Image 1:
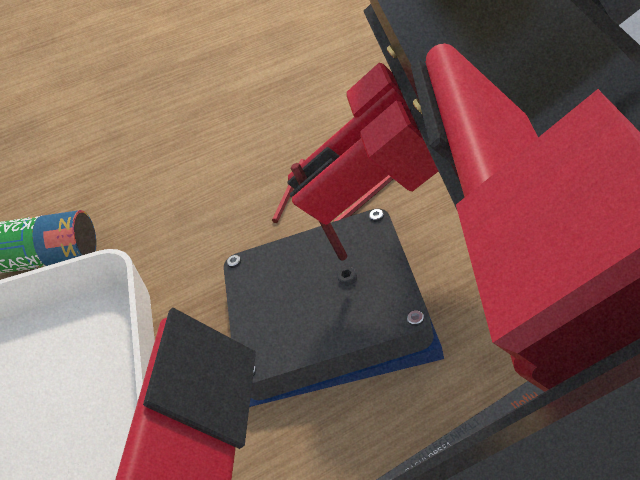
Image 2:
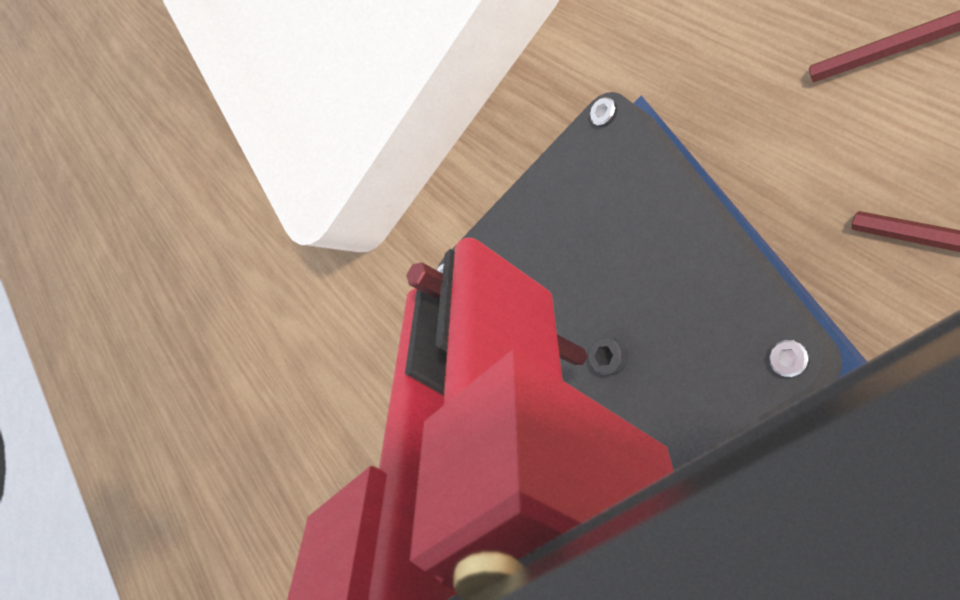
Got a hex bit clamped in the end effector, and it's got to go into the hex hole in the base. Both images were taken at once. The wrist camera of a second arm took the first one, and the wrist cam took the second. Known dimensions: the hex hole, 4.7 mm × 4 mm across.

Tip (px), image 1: [343, 257]
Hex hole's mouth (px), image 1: [346, 273]
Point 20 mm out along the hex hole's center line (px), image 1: [335, 242]
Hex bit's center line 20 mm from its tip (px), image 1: [324, 222]
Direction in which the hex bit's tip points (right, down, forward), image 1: [0.39, 0.71, 0.59]
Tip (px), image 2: [580, 357]
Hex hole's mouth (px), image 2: [603, 355]
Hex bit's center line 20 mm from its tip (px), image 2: [523, 328]
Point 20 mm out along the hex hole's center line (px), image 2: [547, 348]
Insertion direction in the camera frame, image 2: [0.67, 0.13, 0.73]
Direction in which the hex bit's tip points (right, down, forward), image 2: [0.61, 0.32, 0.73]
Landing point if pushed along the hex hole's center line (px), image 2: [605, 360]
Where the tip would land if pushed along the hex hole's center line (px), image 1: [348, 272]
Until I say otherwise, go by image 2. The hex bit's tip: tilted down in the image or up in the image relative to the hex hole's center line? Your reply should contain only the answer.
Down
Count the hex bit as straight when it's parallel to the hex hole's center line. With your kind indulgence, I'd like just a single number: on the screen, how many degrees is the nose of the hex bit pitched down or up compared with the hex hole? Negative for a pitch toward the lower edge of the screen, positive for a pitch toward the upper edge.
-11°
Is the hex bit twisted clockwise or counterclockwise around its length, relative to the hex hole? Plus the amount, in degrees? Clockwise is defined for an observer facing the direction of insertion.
Clockwise, 2°
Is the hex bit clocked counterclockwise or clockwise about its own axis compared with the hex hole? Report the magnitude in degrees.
Clockwise, 2°
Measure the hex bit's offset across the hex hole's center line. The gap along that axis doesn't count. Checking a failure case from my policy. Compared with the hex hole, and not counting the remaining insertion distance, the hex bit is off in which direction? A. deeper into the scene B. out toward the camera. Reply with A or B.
B
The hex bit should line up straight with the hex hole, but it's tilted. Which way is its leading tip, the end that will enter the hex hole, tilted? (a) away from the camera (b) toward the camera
a
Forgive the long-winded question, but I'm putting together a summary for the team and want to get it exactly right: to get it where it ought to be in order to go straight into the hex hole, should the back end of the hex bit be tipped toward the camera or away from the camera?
Away
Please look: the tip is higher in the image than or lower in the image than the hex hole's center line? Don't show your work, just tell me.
Lower
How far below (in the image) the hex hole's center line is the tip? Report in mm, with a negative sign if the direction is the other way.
0.9
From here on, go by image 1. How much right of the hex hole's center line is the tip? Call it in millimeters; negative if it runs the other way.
1.1
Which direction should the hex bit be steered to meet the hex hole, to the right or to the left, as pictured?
It should be steered to the left.
